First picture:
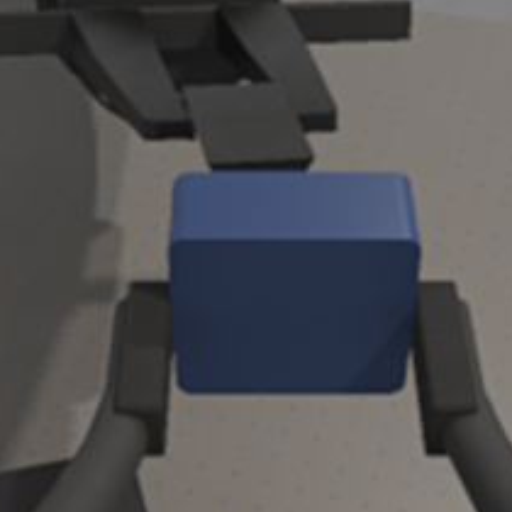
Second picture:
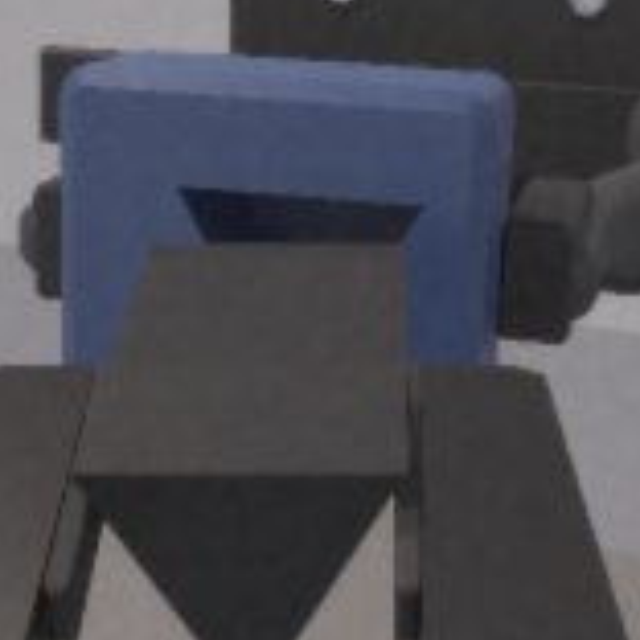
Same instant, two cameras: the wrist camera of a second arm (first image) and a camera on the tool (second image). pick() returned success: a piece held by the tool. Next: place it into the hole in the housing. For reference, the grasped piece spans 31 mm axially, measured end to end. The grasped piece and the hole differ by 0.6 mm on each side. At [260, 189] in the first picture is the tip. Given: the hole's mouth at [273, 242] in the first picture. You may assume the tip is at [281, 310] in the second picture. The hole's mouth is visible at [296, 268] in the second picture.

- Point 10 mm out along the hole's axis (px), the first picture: [273, 200]
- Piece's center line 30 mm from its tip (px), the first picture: [232, 114]
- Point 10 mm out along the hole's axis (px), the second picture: [265, 296]
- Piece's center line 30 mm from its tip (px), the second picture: [244, 543]
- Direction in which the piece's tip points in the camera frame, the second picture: [0.00, -0.45, 0.89]
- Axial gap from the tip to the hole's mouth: 13 mm
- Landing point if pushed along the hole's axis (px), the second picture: [320, 272]
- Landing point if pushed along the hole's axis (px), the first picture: [261, 243]
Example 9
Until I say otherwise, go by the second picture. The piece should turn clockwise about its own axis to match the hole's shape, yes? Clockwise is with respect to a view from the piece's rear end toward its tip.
Yes
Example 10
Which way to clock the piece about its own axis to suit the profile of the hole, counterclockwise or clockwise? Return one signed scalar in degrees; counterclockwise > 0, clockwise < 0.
-2
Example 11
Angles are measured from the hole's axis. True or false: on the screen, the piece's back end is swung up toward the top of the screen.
False
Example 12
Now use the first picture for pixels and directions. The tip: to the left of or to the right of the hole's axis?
Left
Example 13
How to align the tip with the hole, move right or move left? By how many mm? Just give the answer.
Right, 2 mm
